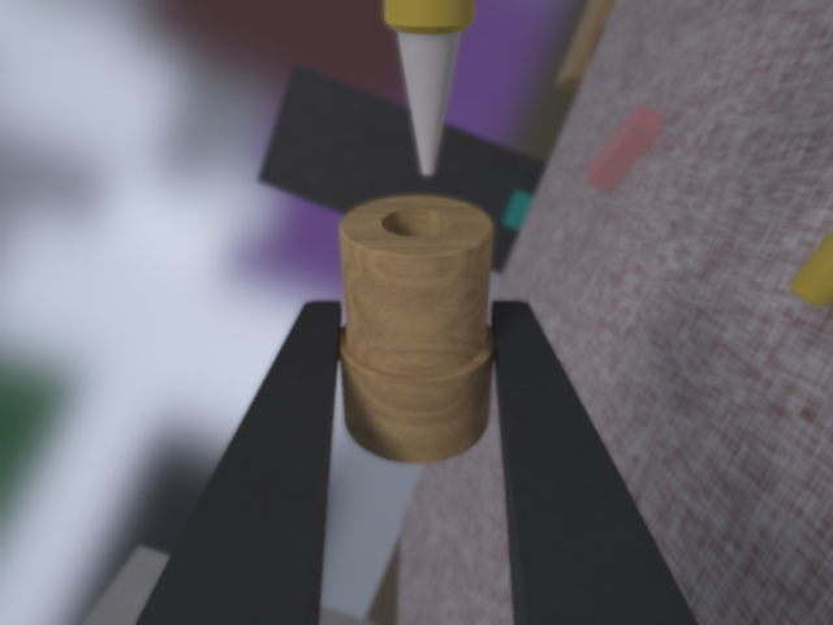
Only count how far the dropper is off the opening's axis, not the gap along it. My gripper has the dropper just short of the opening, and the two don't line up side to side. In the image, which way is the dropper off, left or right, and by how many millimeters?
Right, 1.7 mm
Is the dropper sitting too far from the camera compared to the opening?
No
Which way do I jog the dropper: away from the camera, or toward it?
away
